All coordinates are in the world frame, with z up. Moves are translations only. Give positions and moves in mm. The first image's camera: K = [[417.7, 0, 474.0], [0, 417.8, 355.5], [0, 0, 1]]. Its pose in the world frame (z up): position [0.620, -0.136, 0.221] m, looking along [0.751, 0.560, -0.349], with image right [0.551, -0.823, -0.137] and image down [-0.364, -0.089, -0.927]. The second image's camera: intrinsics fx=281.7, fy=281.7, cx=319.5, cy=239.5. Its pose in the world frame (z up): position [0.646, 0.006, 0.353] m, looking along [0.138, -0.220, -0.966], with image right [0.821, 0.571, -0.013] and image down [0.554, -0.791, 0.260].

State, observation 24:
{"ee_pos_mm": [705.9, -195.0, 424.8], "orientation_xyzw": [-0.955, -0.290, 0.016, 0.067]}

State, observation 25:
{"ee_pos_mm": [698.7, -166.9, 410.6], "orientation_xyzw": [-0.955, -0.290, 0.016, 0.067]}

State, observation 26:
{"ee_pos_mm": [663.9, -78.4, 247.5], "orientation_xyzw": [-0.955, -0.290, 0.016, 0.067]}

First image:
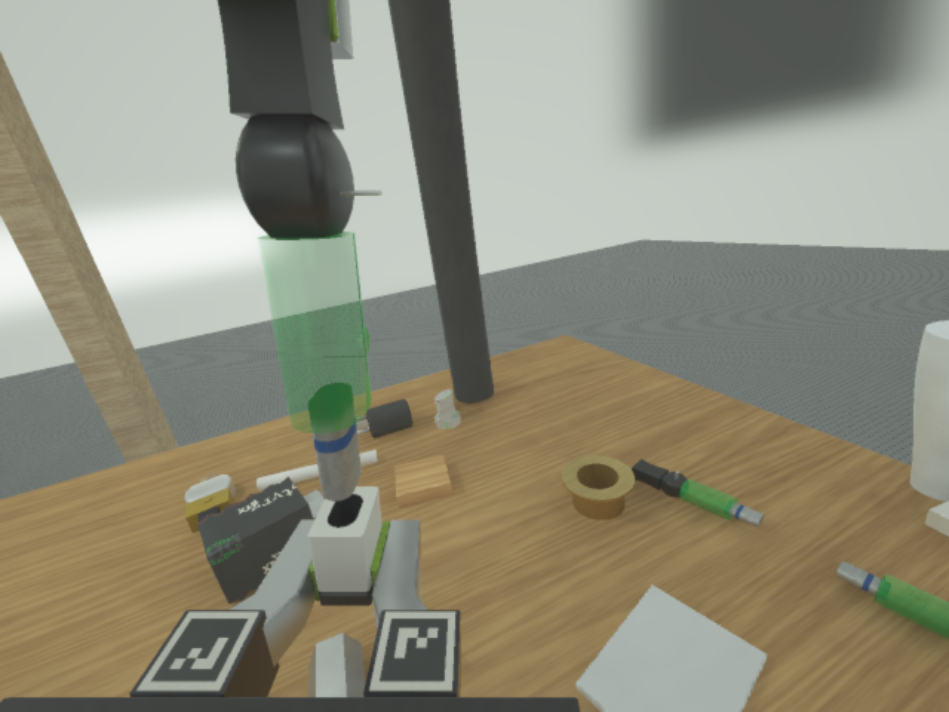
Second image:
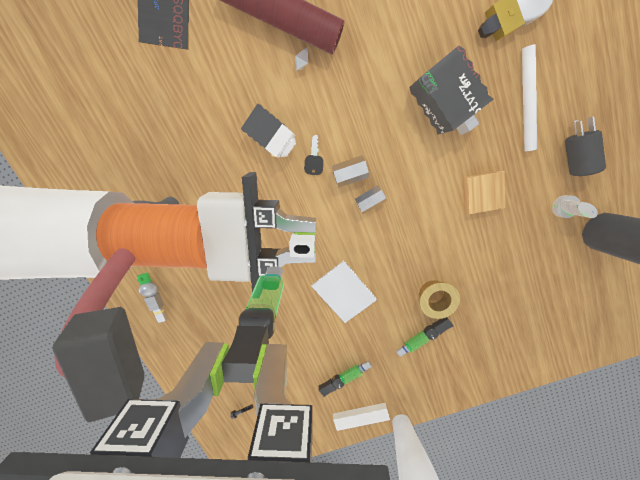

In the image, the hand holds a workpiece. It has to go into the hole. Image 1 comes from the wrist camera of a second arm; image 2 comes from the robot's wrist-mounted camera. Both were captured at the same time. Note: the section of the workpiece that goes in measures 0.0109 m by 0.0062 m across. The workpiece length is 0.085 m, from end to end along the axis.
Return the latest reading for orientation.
[-0.955, -0.290, 0.016, 0.067]
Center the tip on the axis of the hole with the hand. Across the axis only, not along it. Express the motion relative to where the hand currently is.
[10.1, 14.4, 1.0]
